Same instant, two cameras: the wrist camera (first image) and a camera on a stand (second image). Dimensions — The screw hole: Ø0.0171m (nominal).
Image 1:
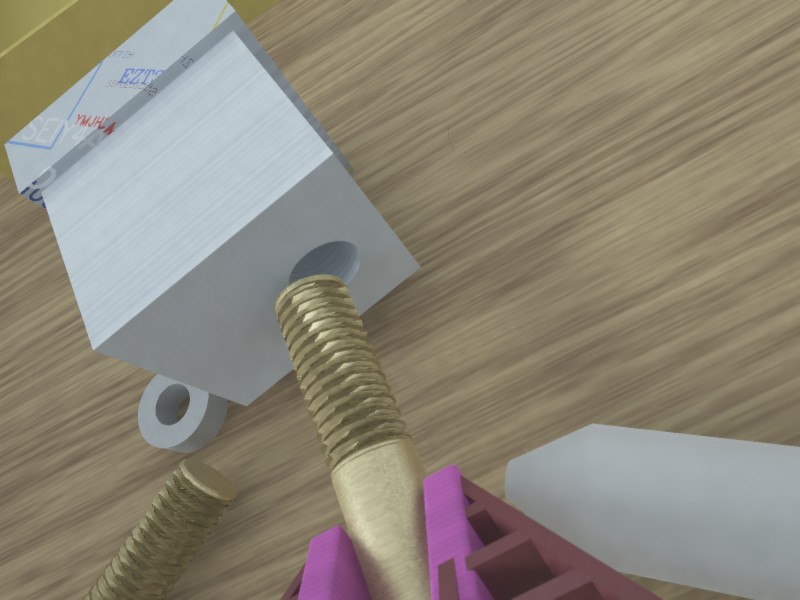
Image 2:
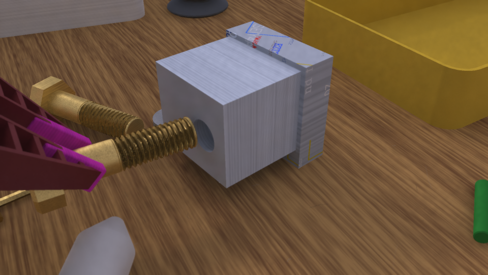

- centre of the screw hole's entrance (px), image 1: (325, 272)
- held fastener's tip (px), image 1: (310, 297)
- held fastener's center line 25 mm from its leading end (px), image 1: (350, 402)
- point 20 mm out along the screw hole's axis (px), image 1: (371, 340)
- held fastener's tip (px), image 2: (191, 131)
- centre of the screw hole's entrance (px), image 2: (203, 135)
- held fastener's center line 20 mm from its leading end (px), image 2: (151, 144)
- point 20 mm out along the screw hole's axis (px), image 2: (168, 152)
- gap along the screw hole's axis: 3.5 mm
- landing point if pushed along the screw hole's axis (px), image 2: (196, 129)
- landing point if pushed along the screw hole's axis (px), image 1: (303, 285)
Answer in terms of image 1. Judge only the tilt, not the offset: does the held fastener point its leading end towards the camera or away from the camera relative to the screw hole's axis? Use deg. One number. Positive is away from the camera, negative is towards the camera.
-1
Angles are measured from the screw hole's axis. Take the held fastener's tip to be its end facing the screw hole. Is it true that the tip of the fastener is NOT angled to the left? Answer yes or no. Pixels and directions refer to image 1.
yes
